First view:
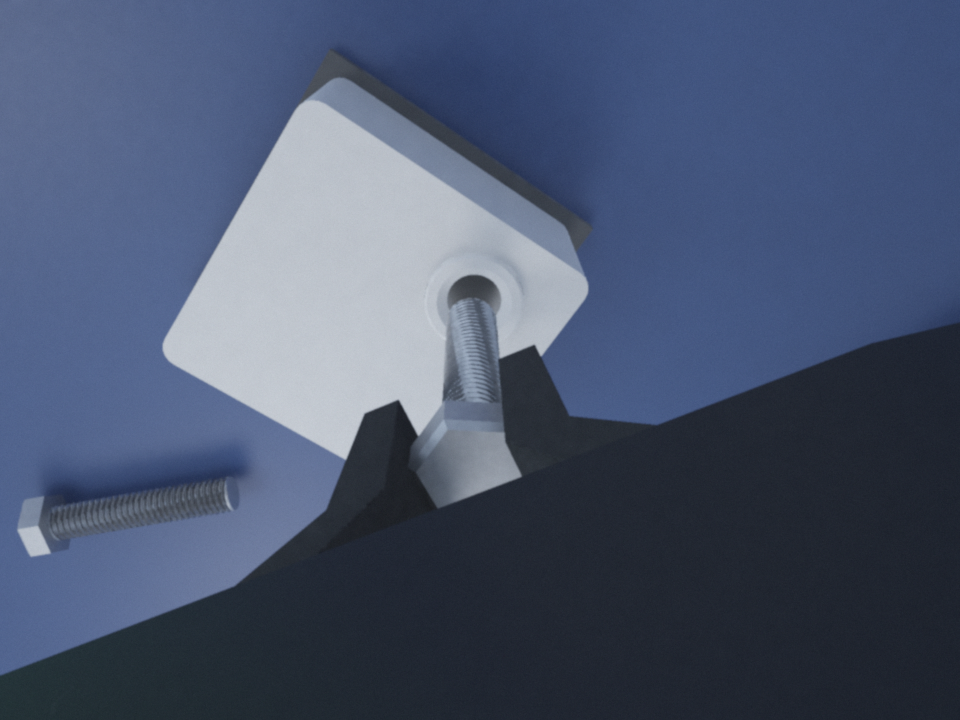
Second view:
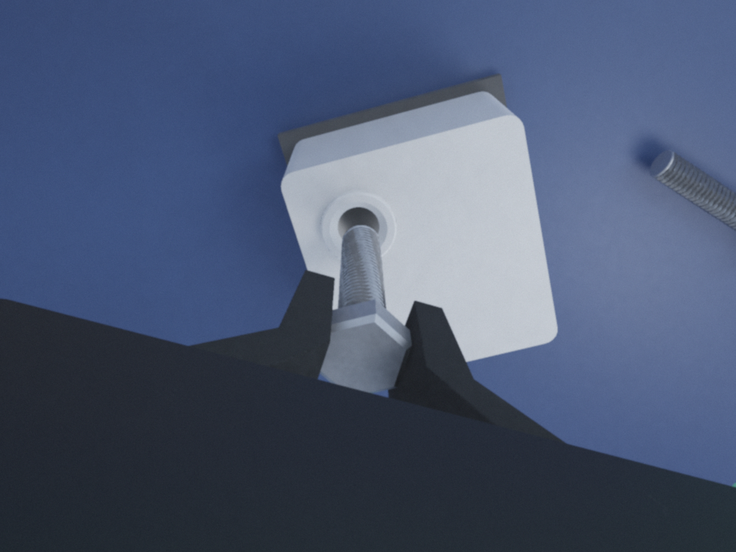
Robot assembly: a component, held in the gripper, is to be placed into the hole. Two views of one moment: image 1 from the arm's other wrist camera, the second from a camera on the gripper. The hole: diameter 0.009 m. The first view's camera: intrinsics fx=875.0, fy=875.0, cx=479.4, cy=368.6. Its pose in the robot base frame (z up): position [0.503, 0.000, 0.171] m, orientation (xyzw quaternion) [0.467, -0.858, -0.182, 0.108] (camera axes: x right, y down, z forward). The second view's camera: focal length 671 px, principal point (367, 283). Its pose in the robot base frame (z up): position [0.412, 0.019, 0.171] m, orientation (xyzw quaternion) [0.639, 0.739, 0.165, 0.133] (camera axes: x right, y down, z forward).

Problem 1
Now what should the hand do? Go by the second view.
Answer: It's lined up and straight, so push it straight in.

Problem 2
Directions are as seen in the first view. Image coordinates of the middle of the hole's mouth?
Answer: (474, 303)

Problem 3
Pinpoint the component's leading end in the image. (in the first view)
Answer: (471, 320)

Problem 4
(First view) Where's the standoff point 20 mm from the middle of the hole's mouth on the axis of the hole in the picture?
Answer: (475, 351)

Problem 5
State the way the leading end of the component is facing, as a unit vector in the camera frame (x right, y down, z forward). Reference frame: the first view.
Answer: [-0.01, -0.41, 0.91]

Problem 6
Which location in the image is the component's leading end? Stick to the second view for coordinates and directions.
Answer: (360, 242)

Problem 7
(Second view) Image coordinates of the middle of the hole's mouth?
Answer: (358, 229)

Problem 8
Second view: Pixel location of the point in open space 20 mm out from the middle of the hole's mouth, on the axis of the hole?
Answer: (358, 266)

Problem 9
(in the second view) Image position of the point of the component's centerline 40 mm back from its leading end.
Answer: (362, 338)

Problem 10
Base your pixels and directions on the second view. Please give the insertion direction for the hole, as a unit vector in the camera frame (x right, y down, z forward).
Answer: [-0.01, -0.41, 0.91]

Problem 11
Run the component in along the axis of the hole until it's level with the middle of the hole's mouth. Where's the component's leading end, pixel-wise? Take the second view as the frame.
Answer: (360, 230)

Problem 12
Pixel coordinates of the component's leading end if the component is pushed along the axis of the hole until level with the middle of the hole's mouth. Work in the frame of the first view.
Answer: (471, 304)
